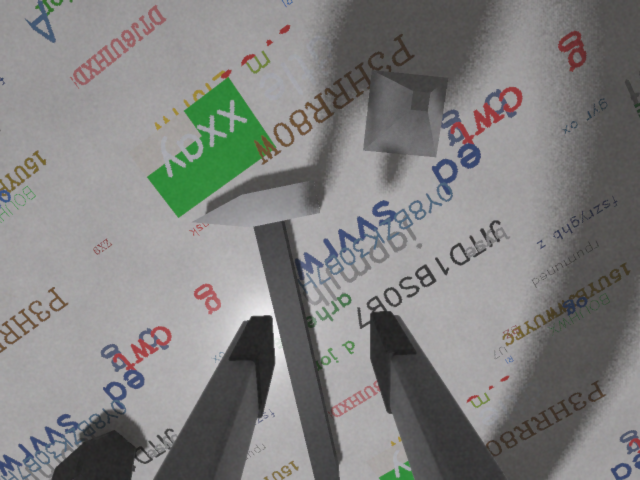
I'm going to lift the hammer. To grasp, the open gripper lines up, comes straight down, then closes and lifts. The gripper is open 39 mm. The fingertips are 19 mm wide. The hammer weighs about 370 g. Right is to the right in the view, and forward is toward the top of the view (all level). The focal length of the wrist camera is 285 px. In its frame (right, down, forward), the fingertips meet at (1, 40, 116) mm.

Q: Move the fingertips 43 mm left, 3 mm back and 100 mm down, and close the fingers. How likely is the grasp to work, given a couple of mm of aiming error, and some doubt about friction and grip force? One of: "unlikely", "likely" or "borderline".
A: unlikely
